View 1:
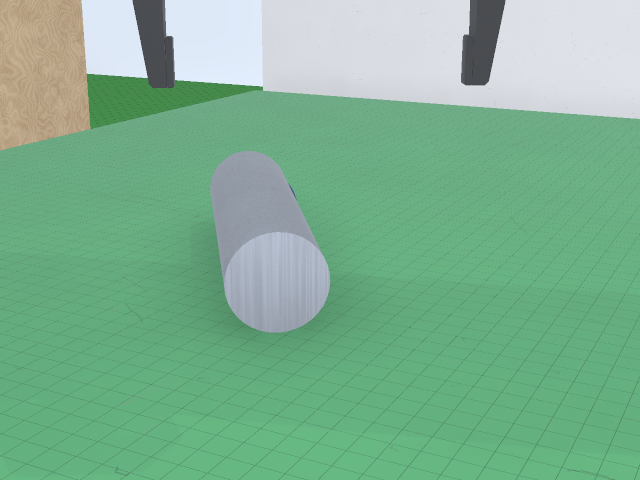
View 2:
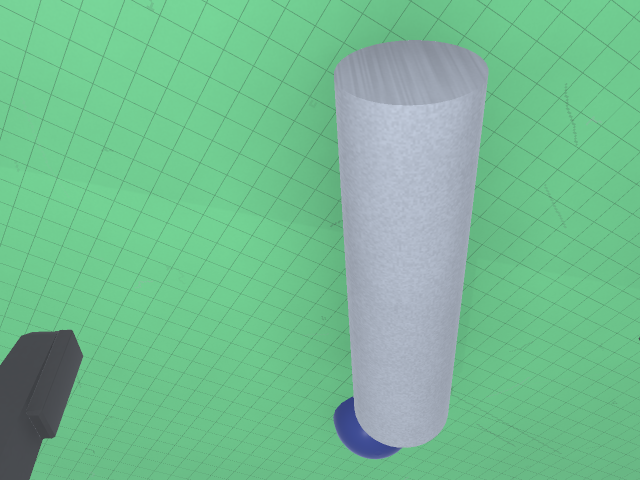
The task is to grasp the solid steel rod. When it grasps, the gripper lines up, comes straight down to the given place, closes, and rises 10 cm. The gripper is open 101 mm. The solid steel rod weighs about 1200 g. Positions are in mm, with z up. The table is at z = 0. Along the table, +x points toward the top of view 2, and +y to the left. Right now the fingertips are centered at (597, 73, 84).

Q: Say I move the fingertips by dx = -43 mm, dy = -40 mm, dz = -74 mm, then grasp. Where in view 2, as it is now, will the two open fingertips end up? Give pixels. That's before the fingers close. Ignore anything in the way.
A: (304, 247) and (613, 239)

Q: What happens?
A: It's held firmly, and lifts cleanly.
